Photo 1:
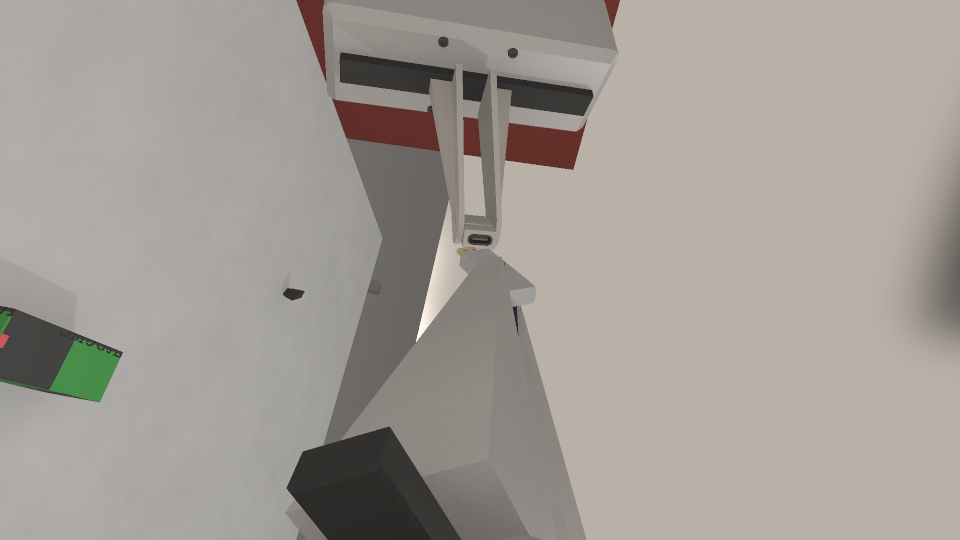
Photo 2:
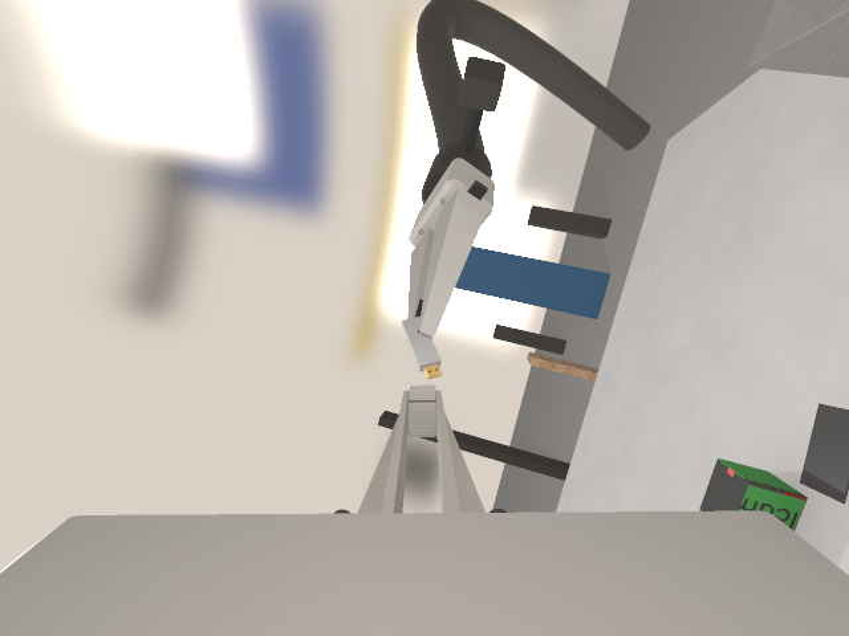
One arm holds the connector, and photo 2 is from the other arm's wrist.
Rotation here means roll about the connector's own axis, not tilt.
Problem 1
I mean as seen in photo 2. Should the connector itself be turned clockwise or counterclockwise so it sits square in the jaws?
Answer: clockwise
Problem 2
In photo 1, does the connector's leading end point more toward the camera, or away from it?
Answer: away
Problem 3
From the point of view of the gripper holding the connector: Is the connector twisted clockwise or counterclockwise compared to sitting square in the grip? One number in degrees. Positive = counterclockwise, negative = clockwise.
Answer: -25
